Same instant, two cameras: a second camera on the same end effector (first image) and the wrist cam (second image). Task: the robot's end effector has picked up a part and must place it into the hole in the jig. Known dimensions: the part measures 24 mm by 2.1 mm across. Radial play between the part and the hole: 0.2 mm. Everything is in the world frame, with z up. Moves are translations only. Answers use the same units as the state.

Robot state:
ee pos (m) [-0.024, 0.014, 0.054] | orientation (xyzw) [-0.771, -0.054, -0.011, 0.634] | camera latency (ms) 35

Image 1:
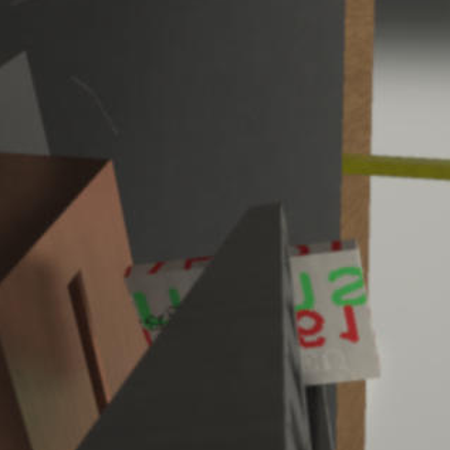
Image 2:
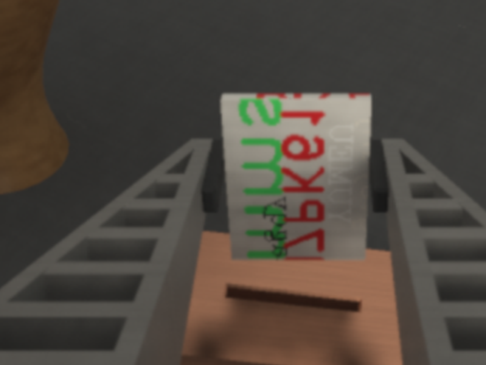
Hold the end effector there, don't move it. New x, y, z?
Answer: [-0.024, 0.014, 0.054]

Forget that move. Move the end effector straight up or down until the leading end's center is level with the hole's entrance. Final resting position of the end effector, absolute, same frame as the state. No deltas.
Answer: [-0.024, 0.014, 0.047]
